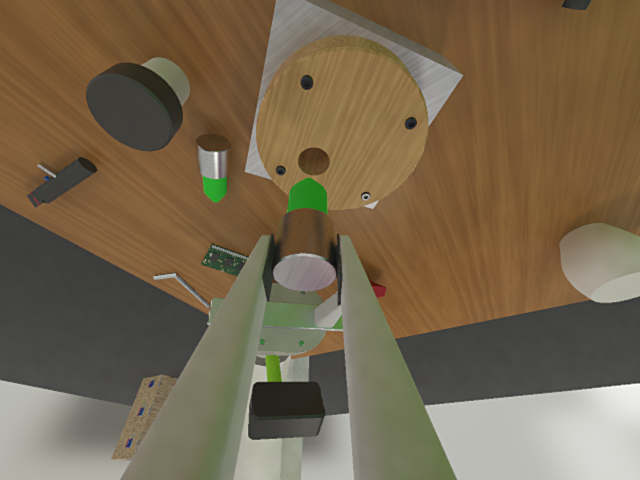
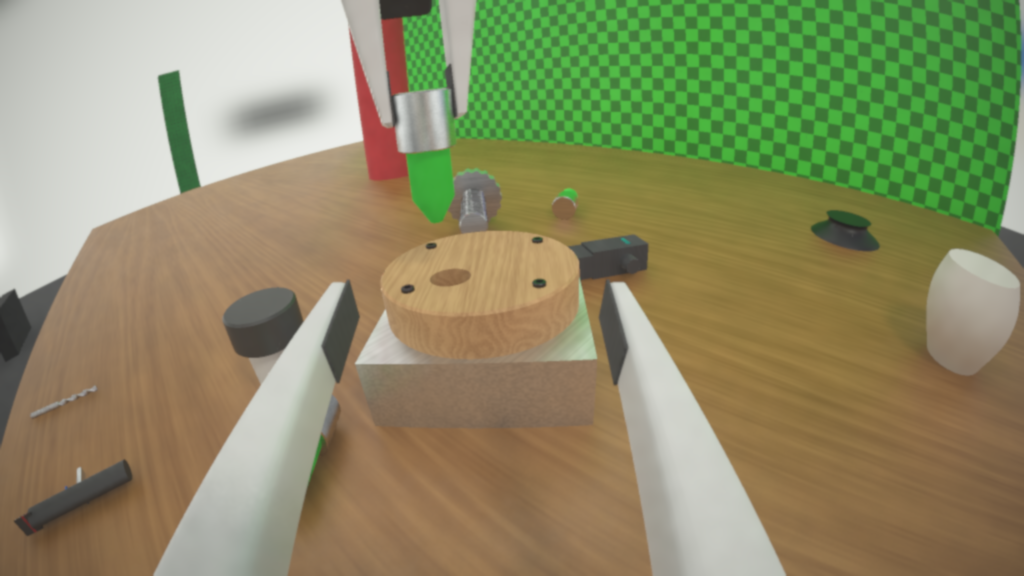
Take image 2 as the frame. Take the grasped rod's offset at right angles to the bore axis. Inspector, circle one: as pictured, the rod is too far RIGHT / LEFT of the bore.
Left
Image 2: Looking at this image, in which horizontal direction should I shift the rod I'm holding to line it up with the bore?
To the right.
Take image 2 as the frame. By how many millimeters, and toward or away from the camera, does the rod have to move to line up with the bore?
3.6 mm toward the camera.
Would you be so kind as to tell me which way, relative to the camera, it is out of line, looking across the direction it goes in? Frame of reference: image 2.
Away from the camera
